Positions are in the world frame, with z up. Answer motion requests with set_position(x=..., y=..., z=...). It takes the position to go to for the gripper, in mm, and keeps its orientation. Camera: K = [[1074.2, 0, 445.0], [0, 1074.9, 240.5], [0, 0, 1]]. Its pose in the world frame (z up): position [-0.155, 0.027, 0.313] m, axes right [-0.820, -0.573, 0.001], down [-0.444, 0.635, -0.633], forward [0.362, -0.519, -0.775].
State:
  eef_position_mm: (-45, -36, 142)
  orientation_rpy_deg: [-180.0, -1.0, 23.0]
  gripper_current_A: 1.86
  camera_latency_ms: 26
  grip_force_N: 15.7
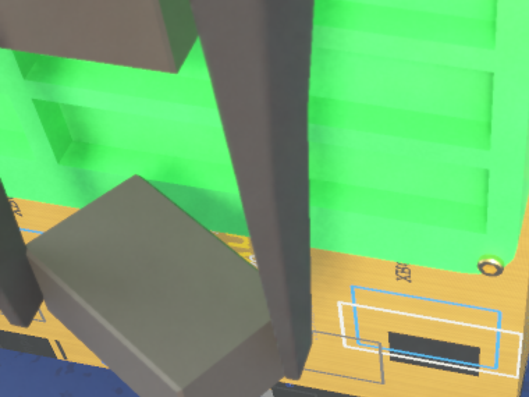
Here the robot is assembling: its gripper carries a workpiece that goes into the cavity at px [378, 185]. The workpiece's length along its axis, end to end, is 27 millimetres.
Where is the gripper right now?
(-45, -36, 142)

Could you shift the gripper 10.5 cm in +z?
set_position(x=-45, y=-36, z=247)

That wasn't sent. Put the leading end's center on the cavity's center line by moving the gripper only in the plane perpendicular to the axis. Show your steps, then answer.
Now at (-45, -36, 142)
Move by (-22, -10, -3)
x: -45 - 22 = -67
y: -36 - 10 = -46
z: 142 - 3 = 139
Answer: set_position(x=-67, y=-46, z=139)
